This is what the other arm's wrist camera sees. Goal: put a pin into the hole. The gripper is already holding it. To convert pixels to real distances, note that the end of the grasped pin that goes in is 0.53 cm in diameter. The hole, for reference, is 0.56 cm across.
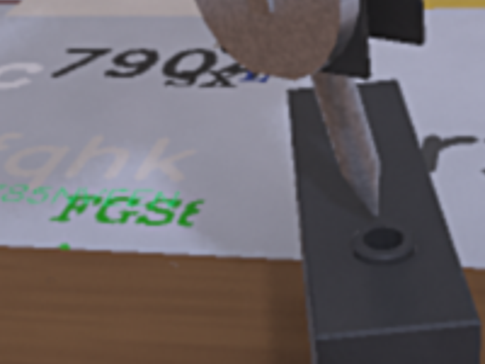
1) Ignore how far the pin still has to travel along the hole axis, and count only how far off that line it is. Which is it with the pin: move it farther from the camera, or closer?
Move it closer to the camera, 4.7 mm.

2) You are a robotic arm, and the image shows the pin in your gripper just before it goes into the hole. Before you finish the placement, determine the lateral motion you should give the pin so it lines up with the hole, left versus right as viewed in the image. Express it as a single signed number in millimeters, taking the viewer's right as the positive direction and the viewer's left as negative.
+1.0 mm

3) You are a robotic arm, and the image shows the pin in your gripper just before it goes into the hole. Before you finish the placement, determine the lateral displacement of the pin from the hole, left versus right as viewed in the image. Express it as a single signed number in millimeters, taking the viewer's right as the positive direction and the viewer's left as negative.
-1.0 mm

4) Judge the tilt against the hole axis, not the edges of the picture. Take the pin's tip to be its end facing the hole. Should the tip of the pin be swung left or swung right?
It should be swung left.

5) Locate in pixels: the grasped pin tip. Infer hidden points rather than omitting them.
(375, 214)

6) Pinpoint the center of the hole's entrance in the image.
(383, 238)

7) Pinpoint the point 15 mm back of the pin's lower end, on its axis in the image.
(345, 121)

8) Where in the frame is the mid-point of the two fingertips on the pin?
(321, 48)

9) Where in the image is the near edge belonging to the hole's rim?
(383, 250)

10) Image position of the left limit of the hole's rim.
(362, 239)

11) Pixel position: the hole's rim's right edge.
(404, 237)

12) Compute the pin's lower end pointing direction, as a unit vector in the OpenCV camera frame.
[0.29, 0.78, 0.55]

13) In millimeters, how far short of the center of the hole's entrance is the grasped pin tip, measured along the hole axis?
0.9 mm

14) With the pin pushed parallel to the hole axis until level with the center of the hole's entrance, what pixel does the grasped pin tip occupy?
(375, 220)
